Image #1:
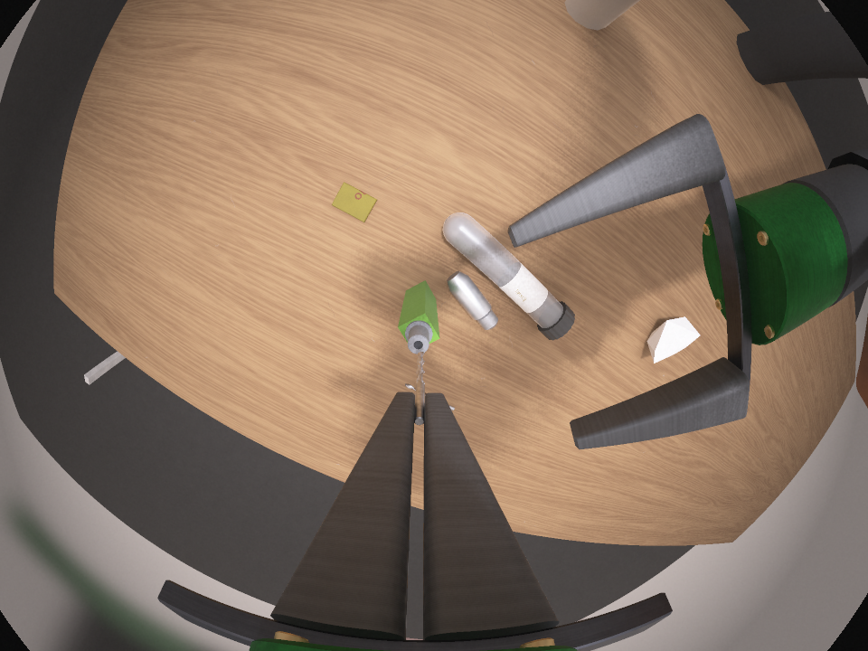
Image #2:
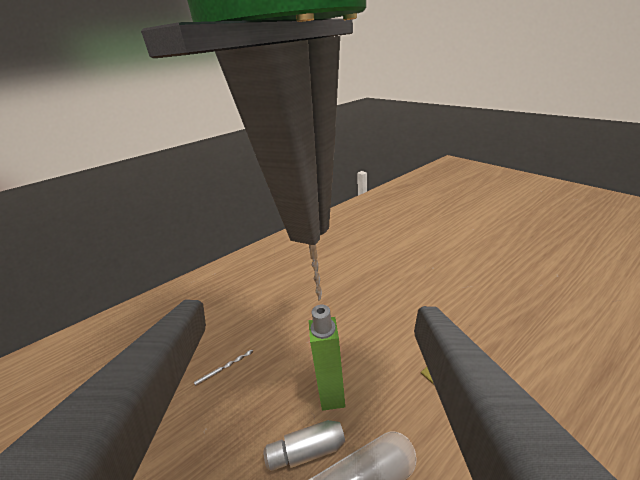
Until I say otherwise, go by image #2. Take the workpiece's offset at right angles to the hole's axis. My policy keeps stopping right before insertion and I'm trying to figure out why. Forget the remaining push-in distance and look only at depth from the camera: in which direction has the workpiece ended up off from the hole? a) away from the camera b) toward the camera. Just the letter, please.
b

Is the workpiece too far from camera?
No

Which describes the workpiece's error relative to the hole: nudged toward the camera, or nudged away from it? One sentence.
It's nudged toward the camera.
